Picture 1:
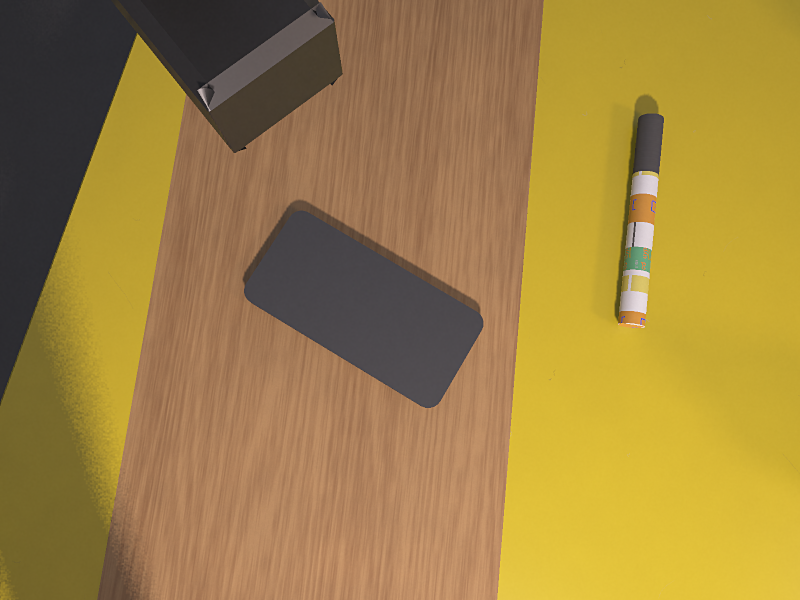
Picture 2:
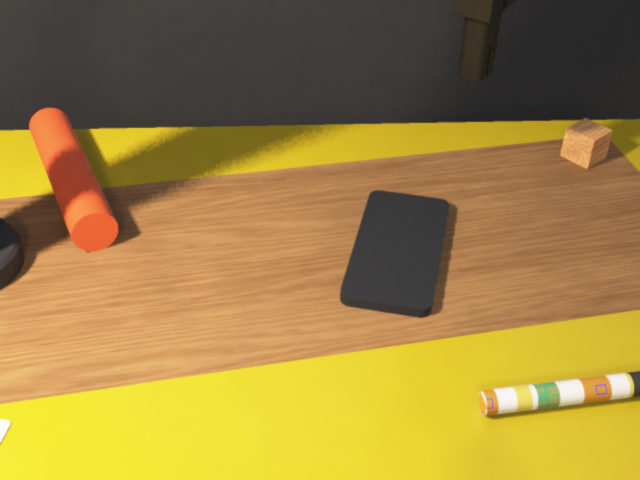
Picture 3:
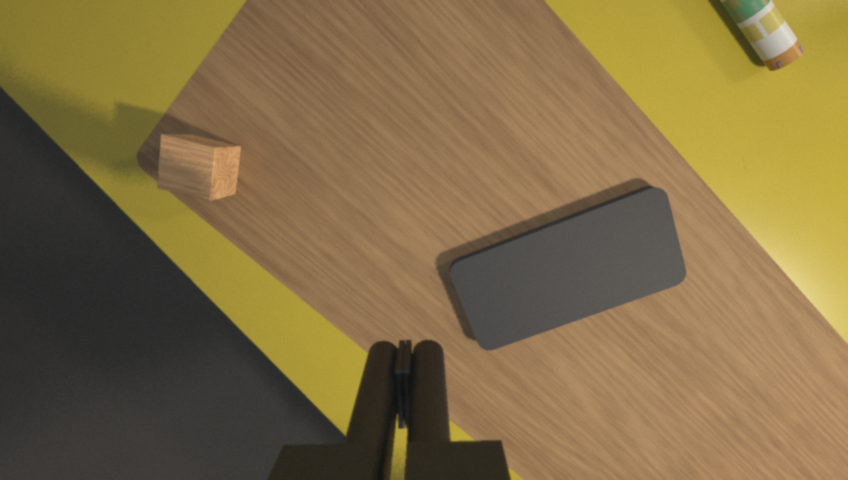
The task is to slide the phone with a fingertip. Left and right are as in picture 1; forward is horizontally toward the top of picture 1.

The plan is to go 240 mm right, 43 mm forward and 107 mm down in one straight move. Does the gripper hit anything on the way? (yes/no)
yes
